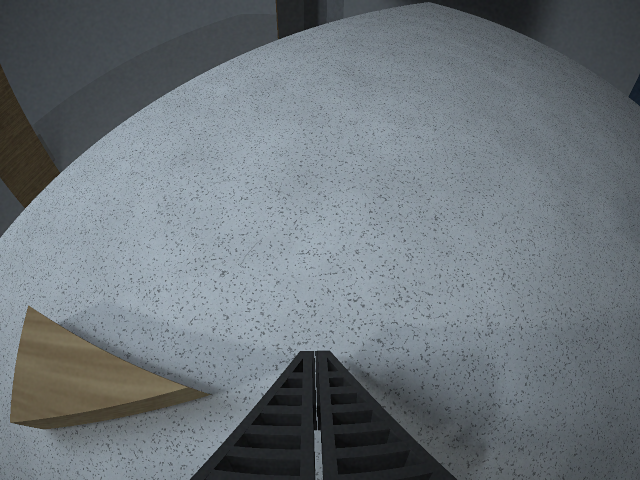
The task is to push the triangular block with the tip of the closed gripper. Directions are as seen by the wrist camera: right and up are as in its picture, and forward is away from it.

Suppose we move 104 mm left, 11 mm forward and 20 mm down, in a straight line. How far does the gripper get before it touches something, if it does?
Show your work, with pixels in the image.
Path of the gripper's tip: [315, 364] to [110, 368]
Height above the table: 15 mm to -6 mm
After 33 mm, a finger hits the triangular block at [186, 386].
Answer: About 33 mm

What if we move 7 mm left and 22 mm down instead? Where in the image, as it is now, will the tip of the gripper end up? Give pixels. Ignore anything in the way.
[297, 412]

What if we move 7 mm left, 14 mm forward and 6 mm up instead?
[298, 338]

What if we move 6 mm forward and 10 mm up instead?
[315, 334]

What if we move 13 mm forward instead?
[315, 351]

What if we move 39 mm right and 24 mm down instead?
[413, 410]
